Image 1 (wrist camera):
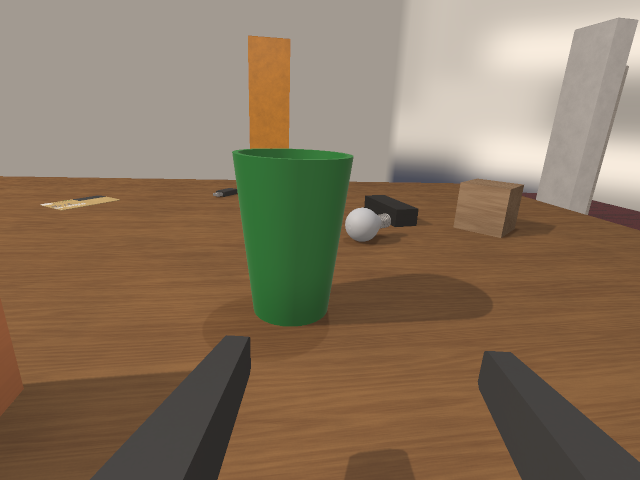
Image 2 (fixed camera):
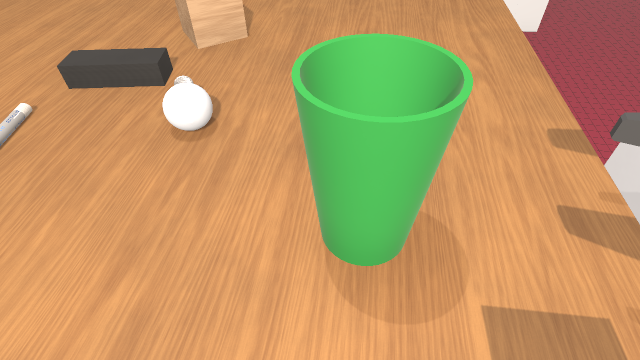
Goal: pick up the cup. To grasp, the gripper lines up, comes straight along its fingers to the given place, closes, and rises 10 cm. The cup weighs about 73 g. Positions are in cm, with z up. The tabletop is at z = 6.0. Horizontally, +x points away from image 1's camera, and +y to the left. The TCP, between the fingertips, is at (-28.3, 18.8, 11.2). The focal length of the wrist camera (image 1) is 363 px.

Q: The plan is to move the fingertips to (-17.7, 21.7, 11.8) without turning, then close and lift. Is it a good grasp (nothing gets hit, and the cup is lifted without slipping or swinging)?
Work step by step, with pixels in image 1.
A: Open fingertips: (233, 238) and (361, 244)
Their height above the table: 5.8 cm
Way in: clear.
The fingers overlap it by 0.9 cm from their tips.
They meet a corner or a slope.
That's too steep for friction to hold.
Answer: No.

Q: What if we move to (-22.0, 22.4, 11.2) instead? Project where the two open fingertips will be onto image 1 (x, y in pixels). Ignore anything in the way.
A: (201, 274) and (355, 282)

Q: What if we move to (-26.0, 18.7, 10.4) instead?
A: (262, 336) and (454, 348)
